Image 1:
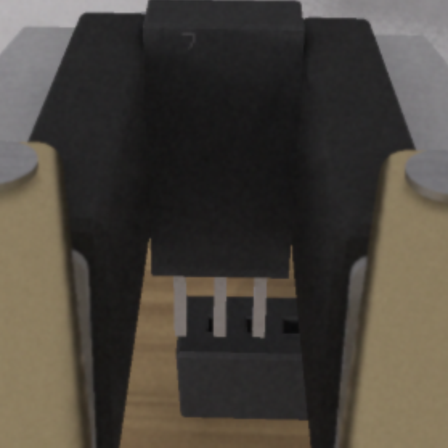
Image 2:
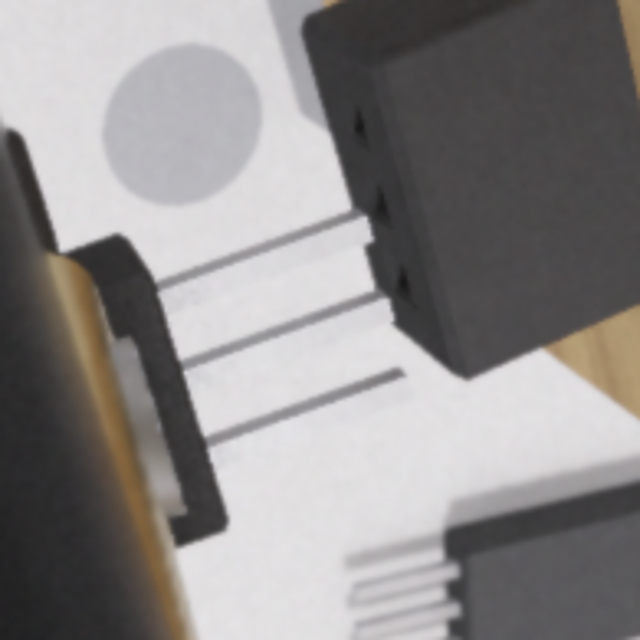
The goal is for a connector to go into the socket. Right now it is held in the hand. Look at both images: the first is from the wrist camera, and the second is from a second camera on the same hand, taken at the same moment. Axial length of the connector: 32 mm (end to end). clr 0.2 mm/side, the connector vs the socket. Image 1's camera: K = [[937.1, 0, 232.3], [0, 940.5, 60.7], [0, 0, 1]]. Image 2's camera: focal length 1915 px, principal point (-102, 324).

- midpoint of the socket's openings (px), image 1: (254, 324)
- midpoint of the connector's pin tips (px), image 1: (219, 332)
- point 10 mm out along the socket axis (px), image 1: (254, 248)
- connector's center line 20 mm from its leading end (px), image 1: (222, 150)
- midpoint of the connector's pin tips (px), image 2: (386, 304)
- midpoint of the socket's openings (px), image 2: (376, 202)
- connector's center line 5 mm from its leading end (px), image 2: (263, 349)
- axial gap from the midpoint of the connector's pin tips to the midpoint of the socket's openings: 1.5 mm
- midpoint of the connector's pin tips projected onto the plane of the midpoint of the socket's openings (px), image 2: (420, 289)
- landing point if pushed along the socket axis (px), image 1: (219, 342)

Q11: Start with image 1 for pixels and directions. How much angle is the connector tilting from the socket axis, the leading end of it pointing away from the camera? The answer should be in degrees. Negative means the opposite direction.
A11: -5

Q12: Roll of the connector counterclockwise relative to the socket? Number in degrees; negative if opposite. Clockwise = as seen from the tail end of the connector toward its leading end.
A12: 2

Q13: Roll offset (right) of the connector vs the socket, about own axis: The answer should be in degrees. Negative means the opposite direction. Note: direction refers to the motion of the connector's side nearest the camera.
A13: 2

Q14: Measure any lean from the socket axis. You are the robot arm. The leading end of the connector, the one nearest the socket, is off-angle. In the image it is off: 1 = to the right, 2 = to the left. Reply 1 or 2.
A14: 2

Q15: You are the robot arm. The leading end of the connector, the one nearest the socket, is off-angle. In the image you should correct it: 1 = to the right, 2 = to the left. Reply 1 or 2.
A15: 1

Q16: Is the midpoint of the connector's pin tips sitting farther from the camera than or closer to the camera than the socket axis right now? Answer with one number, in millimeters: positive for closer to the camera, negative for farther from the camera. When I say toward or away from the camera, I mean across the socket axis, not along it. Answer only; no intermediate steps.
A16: 2.0

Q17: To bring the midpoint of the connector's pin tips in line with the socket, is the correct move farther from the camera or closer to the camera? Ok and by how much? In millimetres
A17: 2.0 mm farther

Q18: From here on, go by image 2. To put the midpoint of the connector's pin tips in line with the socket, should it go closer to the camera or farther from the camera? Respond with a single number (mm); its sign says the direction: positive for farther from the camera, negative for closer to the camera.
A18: 0.4
